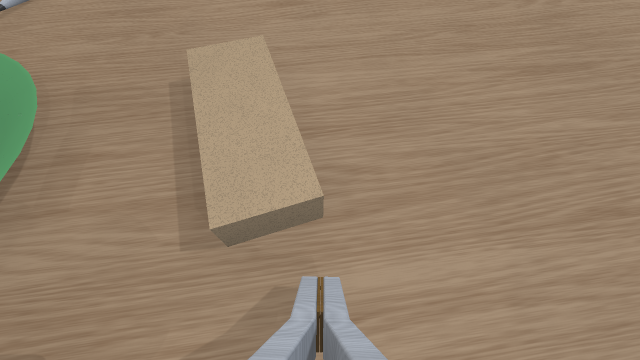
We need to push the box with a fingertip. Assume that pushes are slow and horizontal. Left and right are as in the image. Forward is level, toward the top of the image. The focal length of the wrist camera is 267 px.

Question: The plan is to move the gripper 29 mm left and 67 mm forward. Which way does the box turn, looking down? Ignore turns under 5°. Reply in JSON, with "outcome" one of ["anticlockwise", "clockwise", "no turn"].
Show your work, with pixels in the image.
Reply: The push goes from [320, 294] to [272, 174].
In the image, it goes mostly up.
The center of mass is at [248, 125].
The push's line passes through the center of mass.
Pushing up, through the center of mass, slides it with almost no turn.
Answer: {"outcome": "no turn"}

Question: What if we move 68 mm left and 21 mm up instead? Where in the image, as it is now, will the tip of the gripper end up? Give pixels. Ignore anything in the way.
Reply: [154, 287]
